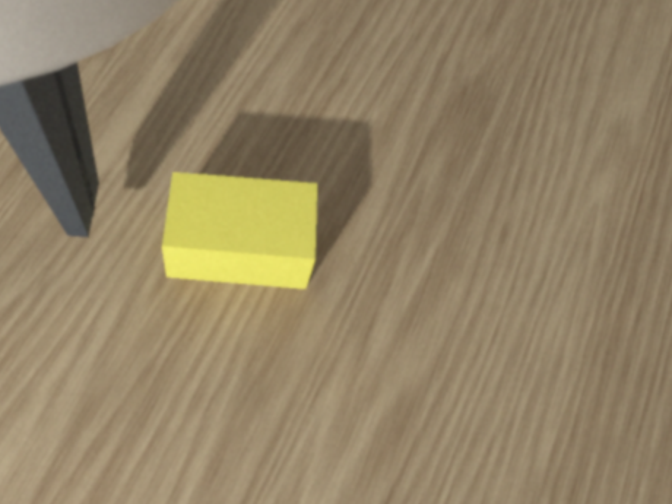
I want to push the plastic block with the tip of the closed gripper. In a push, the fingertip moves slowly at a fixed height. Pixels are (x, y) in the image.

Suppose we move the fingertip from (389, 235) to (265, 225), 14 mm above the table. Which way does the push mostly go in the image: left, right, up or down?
left

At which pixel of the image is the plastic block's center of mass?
(240, 231)

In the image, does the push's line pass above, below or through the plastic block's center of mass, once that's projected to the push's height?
Through it

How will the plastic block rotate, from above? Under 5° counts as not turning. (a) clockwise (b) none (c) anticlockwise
b
